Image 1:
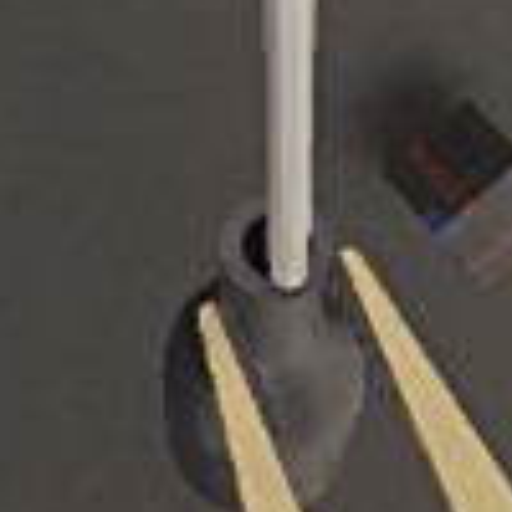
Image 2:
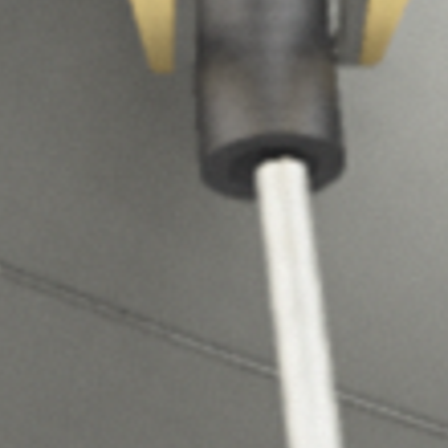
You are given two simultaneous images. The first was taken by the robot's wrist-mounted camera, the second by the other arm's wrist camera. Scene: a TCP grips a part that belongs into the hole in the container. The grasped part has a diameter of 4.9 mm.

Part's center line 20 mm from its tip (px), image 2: (304, 363)

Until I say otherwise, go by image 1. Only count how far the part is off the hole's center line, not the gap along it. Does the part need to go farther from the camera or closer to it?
Farther from the camera, by 4 mm.

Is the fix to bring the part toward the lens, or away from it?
Away from the lens, 4 mm.
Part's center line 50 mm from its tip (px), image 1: (289, 134)
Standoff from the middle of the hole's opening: 3 mm
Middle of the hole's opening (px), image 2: (272, 168)

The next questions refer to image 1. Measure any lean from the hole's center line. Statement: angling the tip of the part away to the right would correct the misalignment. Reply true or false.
false

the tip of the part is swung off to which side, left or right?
right
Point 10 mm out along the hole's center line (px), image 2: (280, 257)

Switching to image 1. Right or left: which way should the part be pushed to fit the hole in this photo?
It should be pushed to the left.

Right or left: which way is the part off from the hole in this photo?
It's off to the right.
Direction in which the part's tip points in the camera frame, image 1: [0.08, 0.44, 0.89]
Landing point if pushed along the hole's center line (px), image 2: (278, 146)
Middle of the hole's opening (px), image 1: (276, 245)
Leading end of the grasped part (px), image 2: (280, 173)
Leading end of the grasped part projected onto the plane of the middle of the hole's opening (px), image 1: (288, 277)
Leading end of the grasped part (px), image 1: (288, 270)
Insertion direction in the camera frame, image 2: [-0.03, -0.87, 0.50]
